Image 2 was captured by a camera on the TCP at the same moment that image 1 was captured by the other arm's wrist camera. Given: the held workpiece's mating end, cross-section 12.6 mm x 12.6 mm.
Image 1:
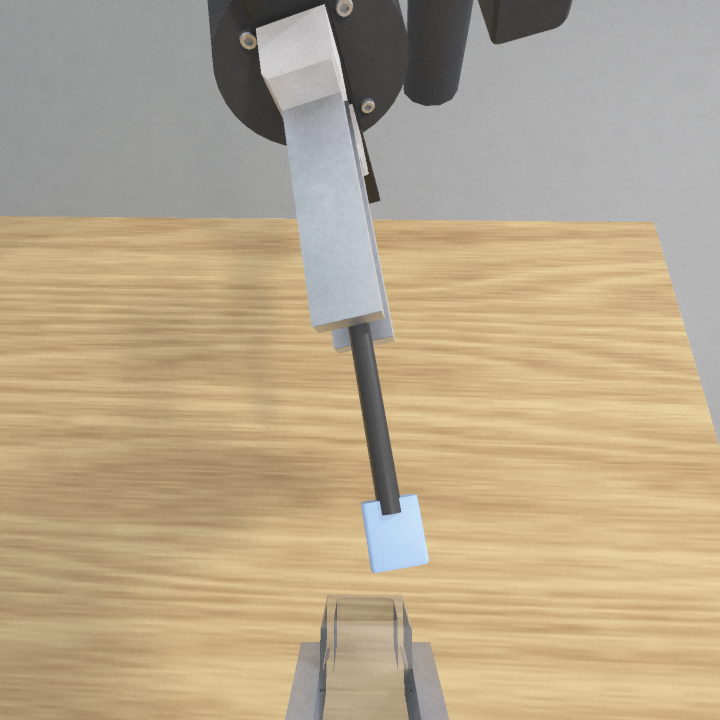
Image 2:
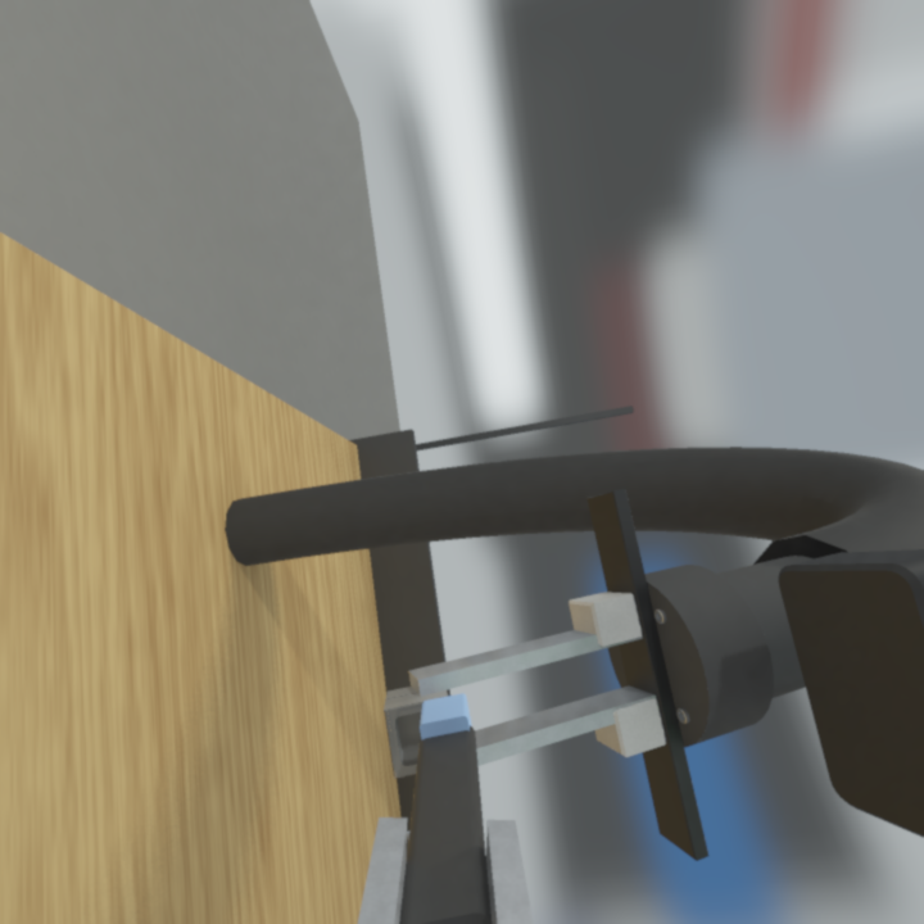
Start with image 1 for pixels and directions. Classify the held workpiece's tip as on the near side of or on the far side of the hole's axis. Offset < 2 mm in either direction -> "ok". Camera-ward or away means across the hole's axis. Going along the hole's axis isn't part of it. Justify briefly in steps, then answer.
Image 1: tip at [398, 563], hole at [365, 608]
Image 2: tip at [447, 717], hole at [421, 737]
Let g be the gap along the axis, d the offset away from image 1's camera, and s the offset to the right in image 1
s ≈ 7.7 mm
In image 1 it looks 8.8 mm out along the axis: 0.94 g + 0.34 d - 0.01 s = 8.8
In image 2 it looks 7.7 mm across the axis (right is positive): -1.0 d - 0.08 s = 7.7
Solving: g = 12.5 mm, d = -8.3 mm
=> near side

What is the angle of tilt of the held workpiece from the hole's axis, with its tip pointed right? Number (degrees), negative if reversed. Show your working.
Tip at [398, 563]
50 mm back along its center line: [362, 353]
If it were straight, that would be at [395, 346]
The difference has a component of 32.2 px left
At about 3.97 px/mm, that's 32.2 / 3.97 = 8.1 mm
Its back end leans asin(8.1 / 50) = 9° that way, so its tip points right
=> 9

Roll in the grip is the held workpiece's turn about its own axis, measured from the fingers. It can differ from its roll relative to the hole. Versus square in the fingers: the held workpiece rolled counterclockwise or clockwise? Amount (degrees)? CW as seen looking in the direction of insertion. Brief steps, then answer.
Across its tip, its midline runs from [372, 568] to [424, 558]
Square in the fingers, that would run from [372, 566] to [424, 559]
So it's rolled about 12° counterclockwise
=> 12° counterclockwise

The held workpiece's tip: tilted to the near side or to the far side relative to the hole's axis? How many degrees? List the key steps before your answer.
If it were straight, the held workpiece would be seen about 75° from end-on
It's seen about 80° from end-on
Its back end leans 80 - 75 = 5° to the far side, so its tip points to the near side
=> 5° to the near side
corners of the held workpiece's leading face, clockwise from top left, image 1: [371, 563], [420, 554], [428, 563], [373, 573]
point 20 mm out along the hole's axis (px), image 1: [365, 520]
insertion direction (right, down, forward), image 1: [0.00, 0.98, -0.18]
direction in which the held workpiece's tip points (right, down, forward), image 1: [0.16, 0.95, -0.27]
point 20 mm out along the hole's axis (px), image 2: [422, 761]
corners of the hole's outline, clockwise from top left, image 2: [393, 717], [440, 707], [448, 756], [401, 767]
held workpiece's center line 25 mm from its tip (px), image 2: [447, 767]
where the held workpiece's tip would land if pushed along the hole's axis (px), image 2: [445, 705]
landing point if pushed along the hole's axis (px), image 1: [399, 624]
